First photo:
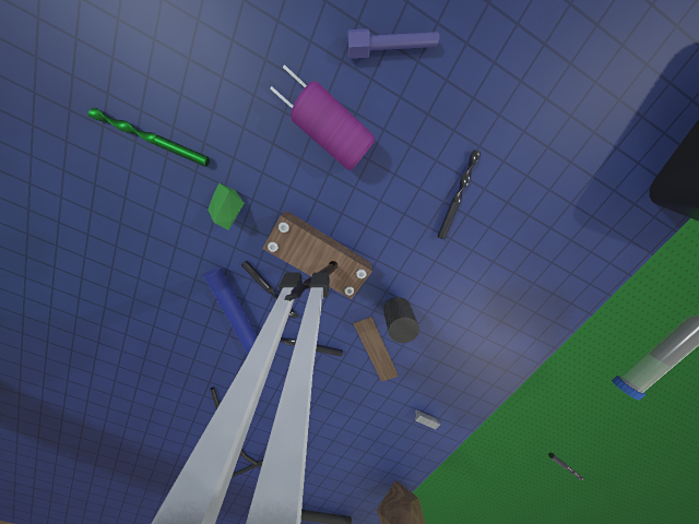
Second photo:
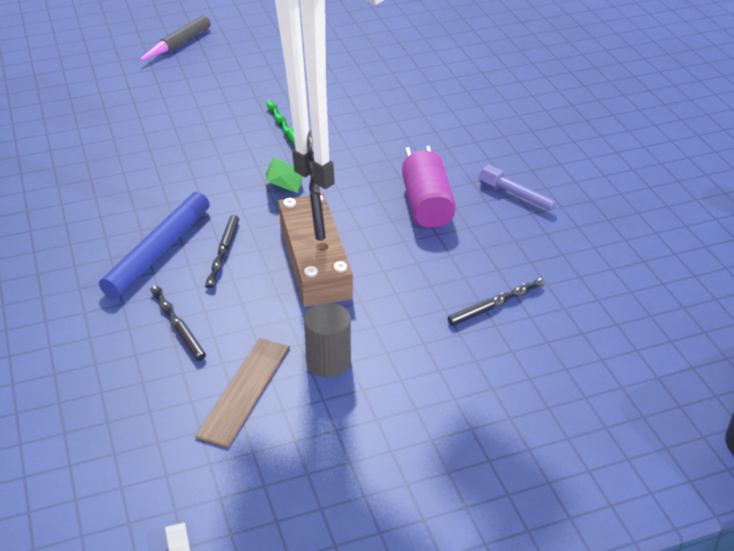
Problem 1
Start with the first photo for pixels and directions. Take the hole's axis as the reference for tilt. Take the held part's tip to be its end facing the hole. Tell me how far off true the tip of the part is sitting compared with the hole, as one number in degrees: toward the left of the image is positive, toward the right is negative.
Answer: -16.7°
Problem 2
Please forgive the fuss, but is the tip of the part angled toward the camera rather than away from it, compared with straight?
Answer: No
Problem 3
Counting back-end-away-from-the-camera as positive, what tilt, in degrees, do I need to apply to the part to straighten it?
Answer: 5.1 degrees
